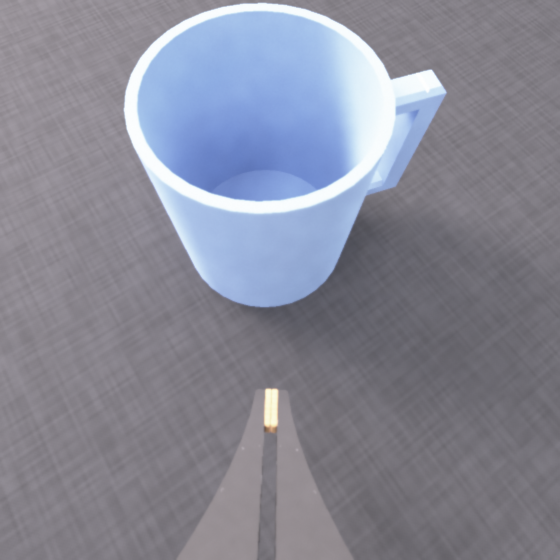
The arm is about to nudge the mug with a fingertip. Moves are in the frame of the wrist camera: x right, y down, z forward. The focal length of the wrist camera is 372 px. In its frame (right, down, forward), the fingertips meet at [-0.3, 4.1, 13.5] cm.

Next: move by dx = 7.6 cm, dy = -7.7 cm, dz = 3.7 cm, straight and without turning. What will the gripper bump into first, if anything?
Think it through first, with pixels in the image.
Path of the gripper's tip: [271, 392] to [438, 202]
Height above the table: 4.3 cm to 3.6 cm
Nothing is in the way.
Answer: Nothing

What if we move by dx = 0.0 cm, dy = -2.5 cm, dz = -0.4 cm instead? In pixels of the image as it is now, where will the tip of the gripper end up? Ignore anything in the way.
[271, 324]

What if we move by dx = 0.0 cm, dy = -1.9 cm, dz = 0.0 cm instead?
[271, 340]
